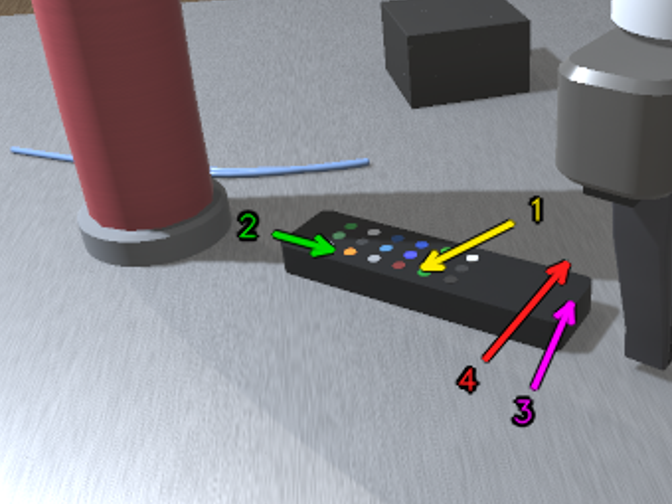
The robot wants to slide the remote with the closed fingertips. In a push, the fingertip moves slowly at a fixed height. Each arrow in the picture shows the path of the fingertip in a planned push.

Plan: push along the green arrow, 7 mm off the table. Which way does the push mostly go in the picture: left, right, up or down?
right

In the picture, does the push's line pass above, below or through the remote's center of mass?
Through it

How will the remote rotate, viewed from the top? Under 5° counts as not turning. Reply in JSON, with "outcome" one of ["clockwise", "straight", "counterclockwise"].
{"outcome": "straight"}
